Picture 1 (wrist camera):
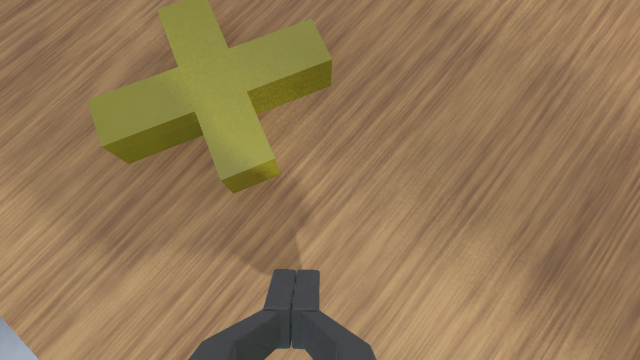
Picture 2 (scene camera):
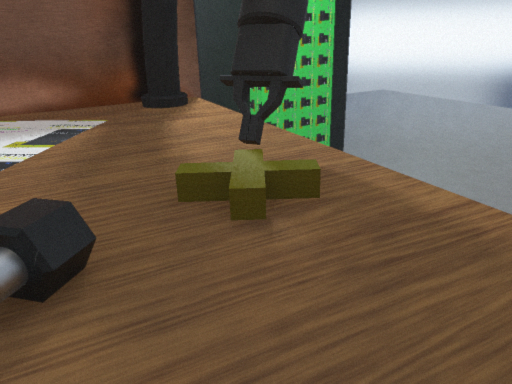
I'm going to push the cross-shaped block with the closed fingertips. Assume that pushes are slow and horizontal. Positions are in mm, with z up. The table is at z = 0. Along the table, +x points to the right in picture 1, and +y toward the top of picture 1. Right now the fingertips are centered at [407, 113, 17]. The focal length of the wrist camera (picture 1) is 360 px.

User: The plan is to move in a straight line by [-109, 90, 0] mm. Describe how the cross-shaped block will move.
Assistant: It slides, and turns clockwise by about 25° (seen from above).
